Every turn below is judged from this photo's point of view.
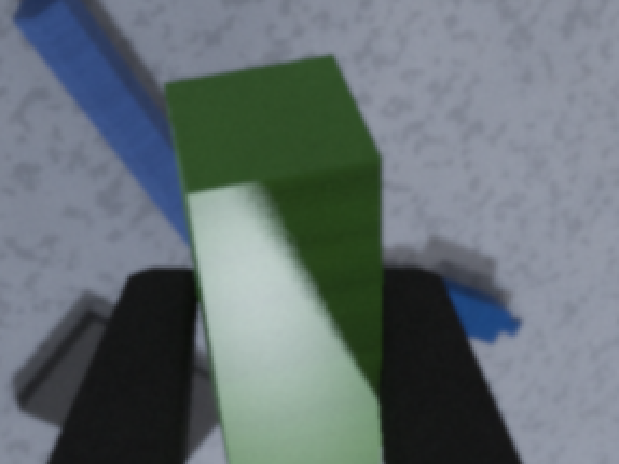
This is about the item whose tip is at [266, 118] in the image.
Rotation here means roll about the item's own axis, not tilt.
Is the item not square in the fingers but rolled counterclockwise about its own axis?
yes
